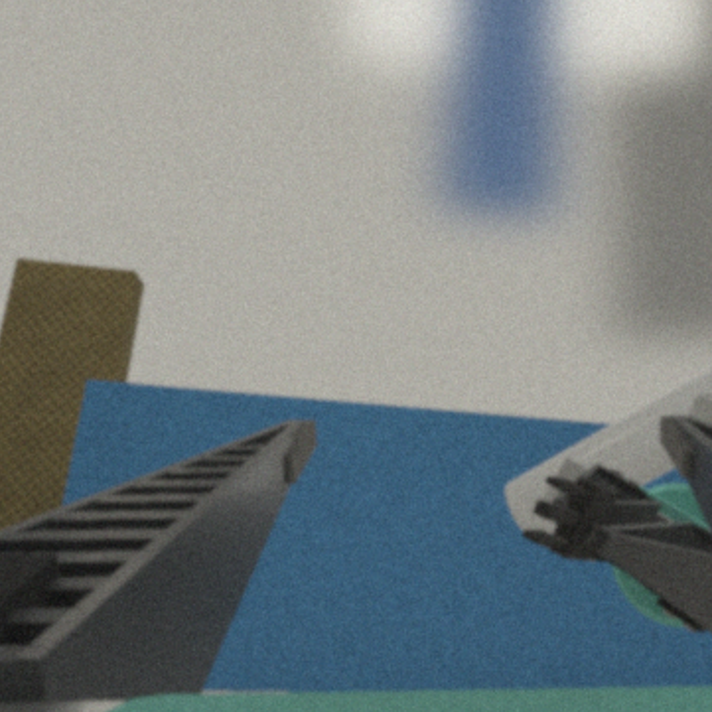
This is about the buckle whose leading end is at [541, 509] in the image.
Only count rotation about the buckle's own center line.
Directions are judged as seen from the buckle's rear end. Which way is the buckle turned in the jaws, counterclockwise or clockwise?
clockwise

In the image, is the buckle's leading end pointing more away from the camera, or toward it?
toward

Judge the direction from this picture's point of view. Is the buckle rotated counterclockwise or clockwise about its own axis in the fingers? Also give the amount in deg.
7 deg counterclockwise

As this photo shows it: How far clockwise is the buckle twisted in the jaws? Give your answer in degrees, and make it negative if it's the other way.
-7

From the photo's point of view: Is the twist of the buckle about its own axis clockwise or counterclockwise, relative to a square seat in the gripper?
counterclockwise
